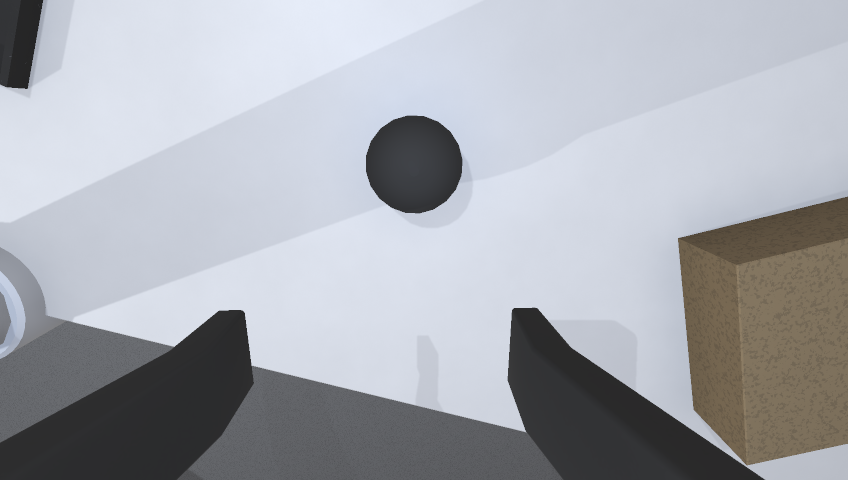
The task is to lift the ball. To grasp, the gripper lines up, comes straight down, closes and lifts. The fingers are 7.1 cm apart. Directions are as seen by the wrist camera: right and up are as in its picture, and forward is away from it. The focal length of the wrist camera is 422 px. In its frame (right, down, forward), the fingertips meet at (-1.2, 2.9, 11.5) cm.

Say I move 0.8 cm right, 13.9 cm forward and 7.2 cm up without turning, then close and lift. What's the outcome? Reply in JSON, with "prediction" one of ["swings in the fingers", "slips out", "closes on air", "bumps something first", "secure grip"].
{"prediction": "secure grip"}

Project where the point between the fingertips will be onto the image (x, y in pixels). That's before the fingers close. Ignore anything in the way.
(417, 169)

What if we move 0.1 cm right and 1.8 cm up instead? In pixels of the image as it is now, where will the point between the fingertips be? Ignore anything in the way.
(384, 282)

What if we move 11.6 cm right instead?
(805, 347)
